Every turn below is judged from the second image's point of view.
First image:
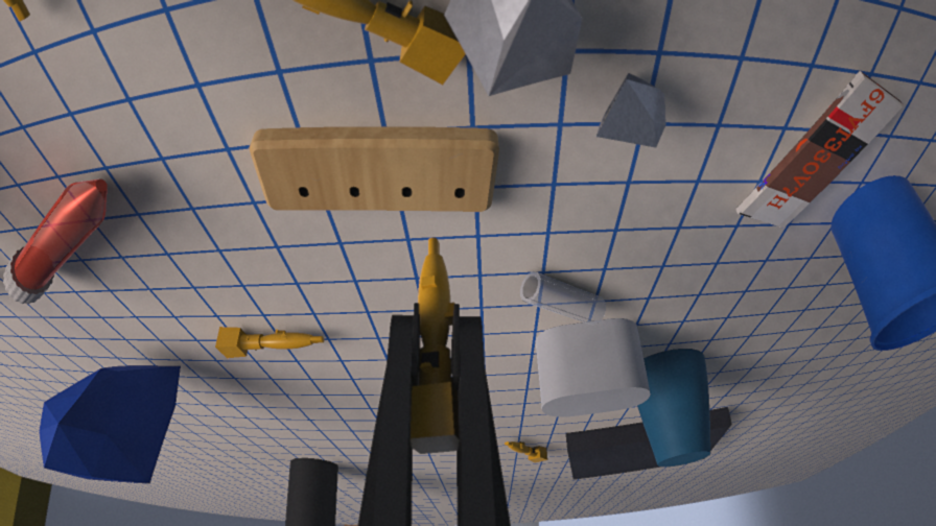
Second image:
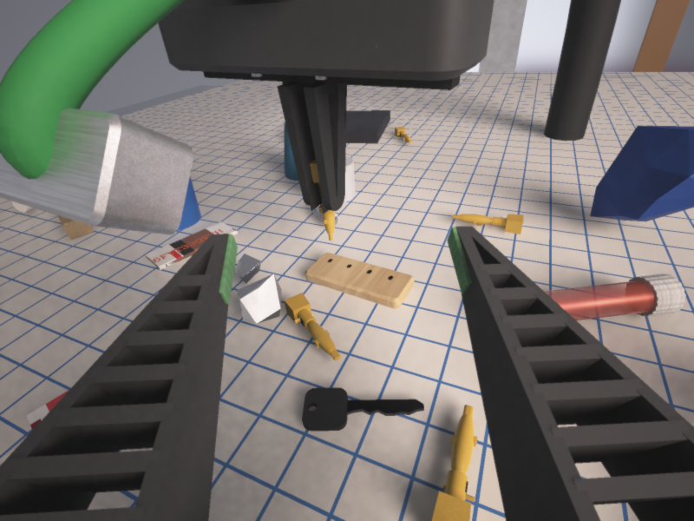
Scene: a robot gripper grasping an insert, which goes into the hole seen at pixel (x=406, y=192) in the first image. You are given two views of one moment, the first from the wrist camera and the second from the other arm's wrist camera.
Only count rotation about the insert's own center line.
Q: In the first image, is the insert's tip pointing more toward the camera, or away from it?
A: Away
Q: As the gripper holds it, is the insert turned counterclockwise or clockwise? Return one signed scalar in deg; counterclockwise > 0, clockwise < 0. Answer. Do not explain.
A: +17.3
